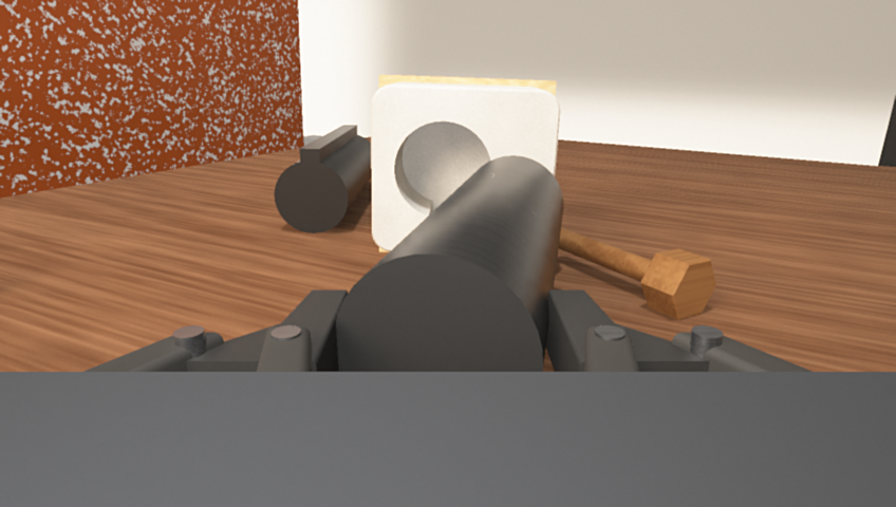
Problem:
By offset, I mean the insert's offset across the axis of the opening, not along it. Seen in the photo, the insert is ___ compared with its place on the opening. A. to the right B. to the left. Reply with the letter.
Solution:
A

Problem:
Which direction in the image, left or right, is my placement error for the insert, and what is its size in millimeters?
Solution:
Right, 27 mm

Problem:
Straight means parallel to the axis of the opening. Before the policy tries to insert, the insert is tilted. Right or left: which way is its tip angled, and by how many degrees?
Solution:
Right, 10 degrees

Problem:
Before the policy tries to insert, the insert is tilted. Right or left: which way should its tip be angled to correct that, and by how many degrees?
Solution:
Left, 10 degrees

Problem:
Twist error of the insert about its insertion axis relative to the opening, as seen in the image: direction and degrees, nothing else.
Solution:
counterclockwise 2°

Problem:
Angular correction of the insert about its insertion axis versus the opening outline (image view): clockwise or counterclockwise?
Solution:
clockwise

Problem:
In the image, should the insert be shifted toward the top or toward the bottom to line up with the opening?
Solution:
Toward the top

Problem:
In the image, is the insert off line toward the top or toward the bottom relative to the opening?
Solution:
Toward the bottom
